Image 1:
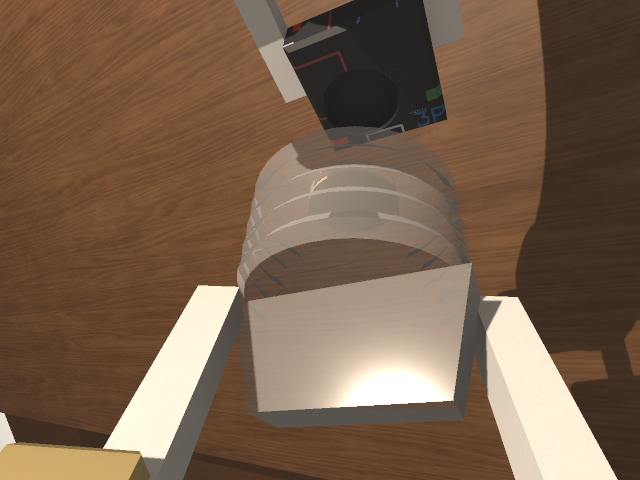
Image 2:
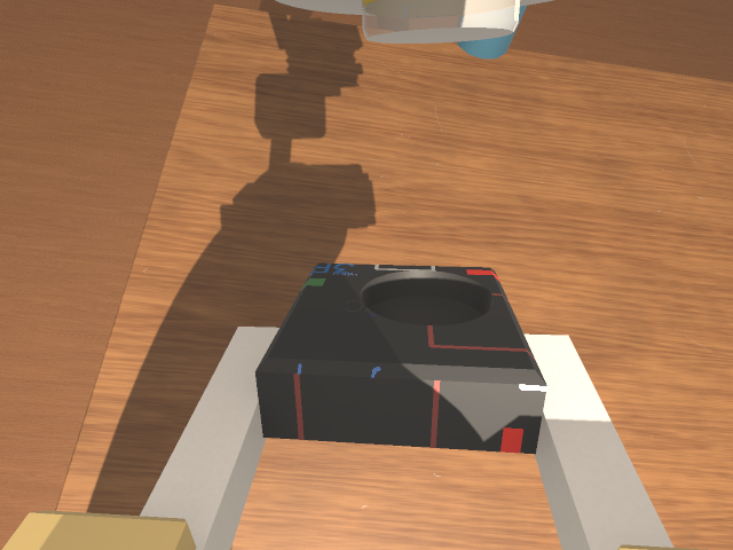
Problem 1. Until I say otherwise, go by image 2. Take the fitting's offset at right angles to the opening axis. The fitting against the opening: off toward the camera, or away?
toward the camera
